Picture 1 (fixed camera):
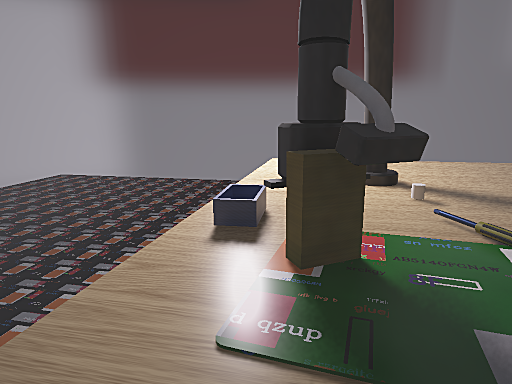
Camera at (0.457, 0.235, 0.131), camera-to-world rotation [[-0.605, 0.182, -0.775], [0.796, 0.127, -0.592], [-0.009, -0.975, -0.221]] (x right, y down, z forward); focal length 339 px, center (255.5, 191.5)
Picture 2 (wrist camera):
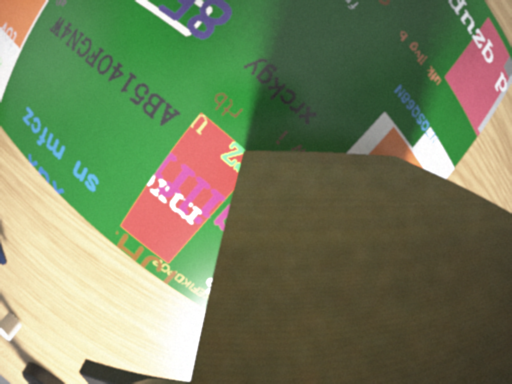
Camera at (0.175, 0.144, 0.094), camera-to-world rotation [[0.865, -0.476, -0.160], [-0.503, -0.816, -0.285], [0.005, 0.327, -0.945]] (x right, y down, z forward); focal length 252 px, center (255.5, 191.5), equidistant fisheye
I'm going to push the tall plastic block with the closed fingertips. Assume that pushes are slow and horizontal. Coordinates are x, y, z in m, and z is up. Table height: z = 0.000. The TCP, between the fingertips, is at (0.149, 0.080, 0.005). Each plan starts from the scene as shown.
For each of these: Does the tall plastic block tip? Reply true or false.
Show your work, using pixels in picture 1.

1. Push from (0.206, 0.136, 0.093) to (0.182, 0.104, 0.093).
Center of mass: (324, 206)
Path: (351, 164) to (327, 158)
The push is 0.093 m up, and the edge of the base is 0.015 m past the center of mass.
Tipping takes table friction over about 0.2, and most tables have more.
Answer: true

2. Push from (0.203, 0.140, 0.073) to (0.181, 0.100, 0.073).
Center of mass: (324, 206)
Path: (357, 189) to (322, 180)
The push is 0.073 m up, and the edge of the base is 0.014 m past the center of mass.
Tipping takes table friction over about 0.2, and most tables have more.
Answer: true
